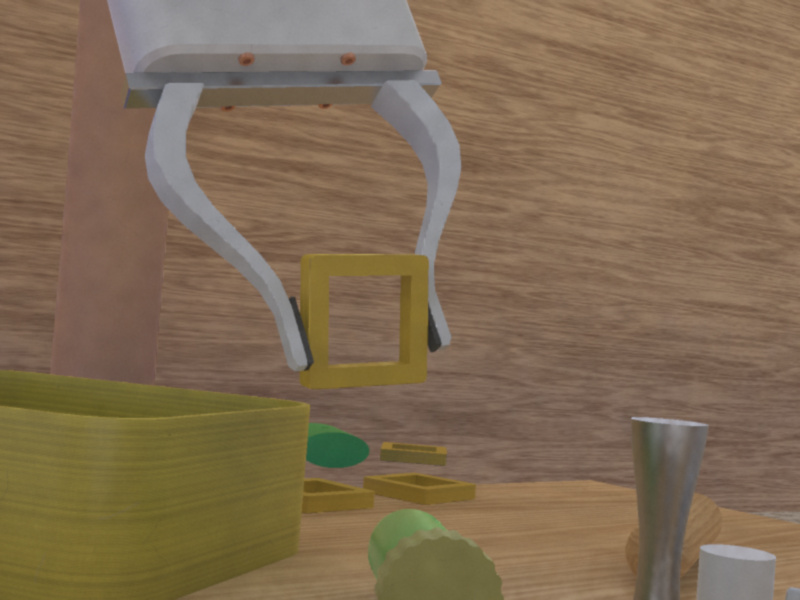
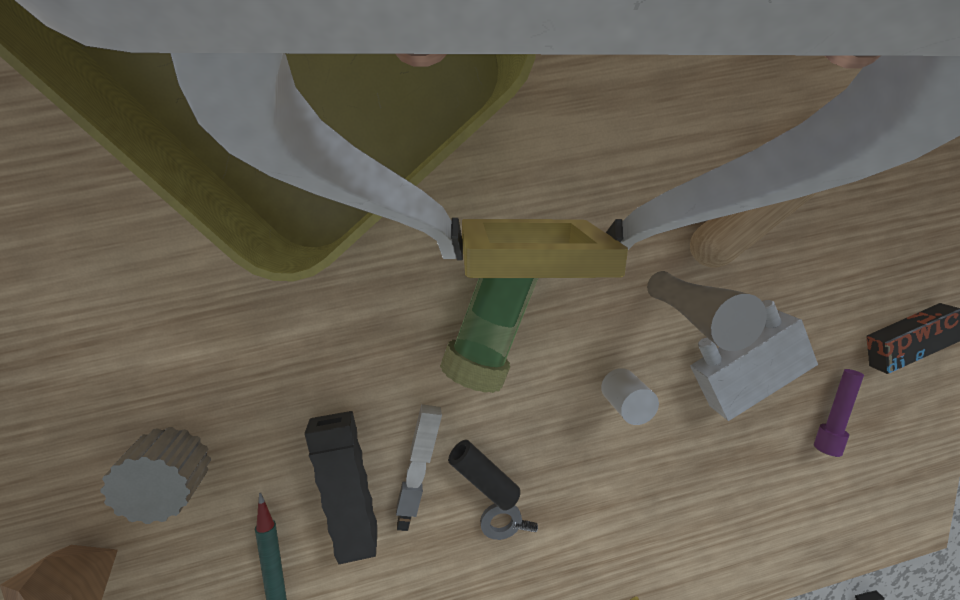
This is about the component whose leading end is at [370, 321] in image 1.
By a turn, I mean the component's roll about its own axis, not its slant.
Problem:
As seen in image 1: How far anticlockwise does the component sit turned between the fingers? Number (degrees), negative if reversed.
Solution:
-5
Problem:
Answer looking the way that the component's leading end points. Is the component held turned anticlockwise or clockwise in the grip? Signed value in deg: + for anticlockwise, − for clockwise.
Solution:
5
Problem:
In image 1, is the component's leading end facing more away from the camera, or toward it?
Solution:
Toward
